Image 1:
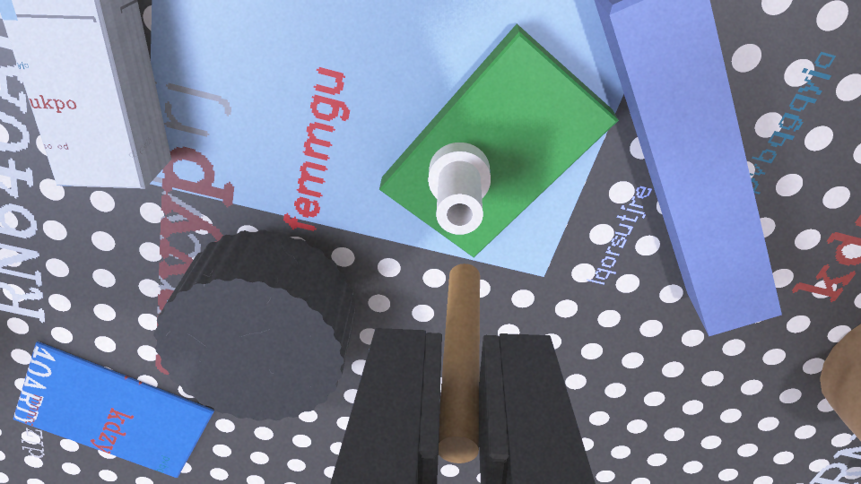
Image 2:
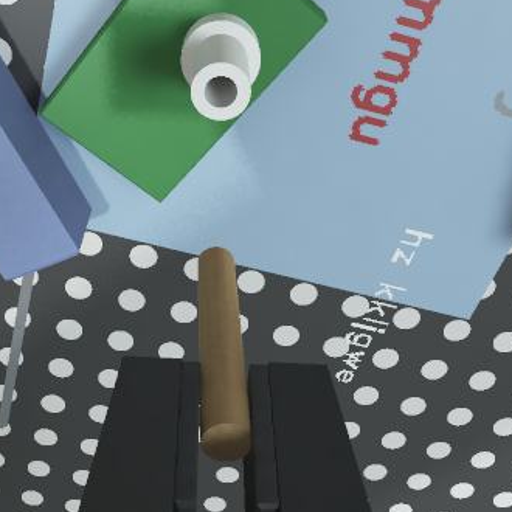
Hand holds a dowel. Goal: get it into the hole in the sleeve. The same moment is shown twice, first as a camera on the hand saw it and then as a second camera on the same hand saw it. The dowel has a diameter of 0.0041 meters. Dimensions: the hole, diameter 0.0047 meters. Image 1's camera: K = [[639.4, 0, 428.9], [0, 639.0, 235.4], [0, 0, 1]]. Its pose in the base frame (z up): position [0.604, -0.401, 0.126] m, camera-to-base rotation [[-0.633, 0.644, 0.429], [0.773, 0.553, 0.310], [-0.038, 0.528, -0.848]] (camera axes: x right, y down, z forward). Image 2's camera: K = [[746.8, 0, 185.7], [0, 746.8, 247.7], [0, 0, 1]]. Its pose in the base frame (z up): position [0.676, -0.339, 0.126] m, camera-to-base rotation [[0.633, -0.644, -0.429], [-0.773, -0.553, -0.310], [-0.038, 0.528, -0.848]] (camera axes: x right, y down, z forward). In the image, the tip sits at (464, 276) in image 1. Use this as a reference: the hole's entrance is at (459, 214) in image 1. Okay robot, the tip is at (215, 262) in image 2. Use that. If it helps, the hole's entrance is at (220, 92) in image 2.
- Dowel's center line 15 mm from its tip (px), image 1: (461, 356)
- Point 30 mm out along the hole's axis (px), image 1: (460, 320)
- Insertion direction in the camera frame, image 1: [0.04, -0.53, 0.85]
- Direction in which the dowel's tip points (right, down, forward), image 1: [0.07, -0.56, 0.83]
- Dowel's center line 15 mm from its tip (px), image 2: (220, 344)
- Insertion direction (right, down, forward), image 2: [0.04, -0.53, 0.85]
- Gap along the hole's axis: 31.1 mm
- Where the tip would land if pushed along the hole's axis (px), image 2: (216, 147)
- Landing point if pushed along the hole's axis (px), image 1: (463, 172)
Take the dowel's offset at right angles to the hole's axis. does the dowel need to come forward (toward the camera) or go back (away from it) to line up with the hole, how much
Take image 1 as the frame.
back, 8.5 mm
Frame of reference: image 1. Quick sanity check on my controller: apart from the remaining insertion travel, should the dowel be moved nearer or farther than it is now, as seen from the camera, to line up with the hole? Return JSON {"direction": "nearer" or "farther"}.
{"direction": "farther"}
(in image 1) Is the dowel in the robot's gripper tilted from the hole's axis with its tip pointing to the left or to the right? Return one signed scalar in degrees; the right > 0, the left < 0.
2
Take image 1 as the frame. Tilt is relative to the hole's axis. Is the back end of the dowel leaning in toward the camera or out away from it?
away
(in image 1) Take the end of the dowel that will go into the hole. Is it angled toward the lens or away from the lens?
Toward the lens
